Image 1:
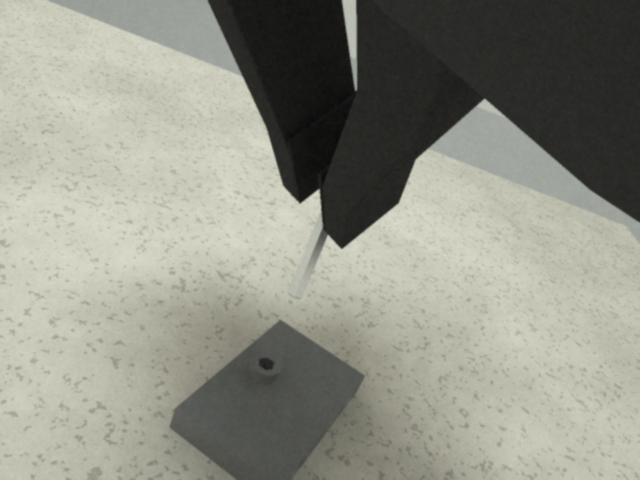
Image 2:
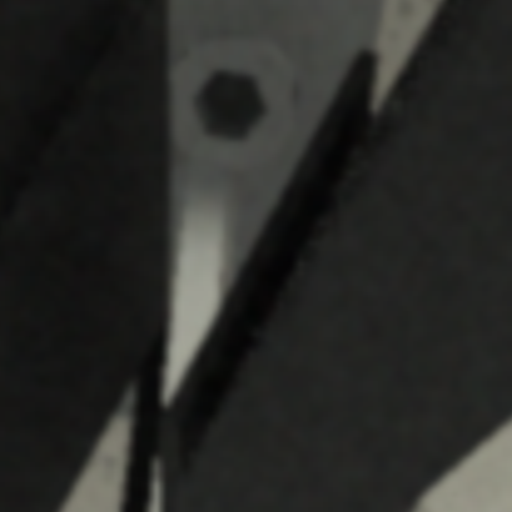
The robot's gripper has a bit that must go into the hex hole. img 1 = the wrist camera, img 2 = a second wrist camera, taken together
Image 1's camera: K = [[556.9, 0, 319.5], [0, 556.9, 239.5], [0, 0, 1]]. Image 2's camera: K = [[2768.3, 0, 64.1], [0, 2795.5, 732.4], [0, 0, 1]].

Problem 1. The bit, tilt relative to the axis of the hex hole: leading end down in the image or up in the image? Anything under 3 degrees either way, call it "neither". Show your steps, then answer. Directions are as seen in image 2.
Leading end at [199, 189]
20 mm back along its center line: [184, 336]
If it were straight, that would be at [171, 256]
The difference has a component of 82.0 px down in the image
At about 17.09 px/mm, that's 82.0 / 17.09 = 4.8 mm
Its tail end leans asin(4.8 / 20) = 14° that way, so its leading end points up in the image
So: up
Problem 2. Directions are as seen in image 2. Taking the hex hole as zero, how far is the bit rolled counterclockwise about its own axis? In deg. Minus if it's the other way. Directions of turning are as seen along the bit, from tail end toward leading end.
-10
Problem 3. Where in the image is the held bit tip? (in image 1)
[294, 294]
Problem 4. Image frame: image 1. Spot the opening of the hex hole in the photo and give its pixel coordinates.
[266, 363]
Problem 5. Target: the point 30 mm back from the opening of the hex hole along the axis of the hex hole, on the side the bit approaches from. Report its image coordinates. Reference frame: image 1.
[296, 289]
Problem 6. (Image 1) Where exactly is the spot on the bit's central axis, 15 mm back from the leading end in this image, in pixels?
[313, 248]
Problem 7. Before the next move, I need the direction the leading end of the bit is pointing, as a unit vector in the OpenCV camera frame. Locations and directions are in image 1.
[-0.36, 0.89, 0.26]
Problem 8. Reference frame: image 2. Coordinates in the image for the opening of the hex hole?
[229, 105]
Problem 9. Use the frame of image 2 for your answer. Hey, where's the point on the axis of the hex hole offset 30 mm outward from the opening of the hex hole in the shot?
[196, 183]
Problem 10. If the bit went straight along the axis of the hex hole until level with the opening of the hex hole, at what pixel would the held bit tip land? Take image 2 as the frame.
[229, 117]
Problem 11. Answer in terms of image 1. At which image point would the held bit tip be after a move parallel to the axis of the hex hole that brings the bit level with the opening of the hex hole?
[267, 362]
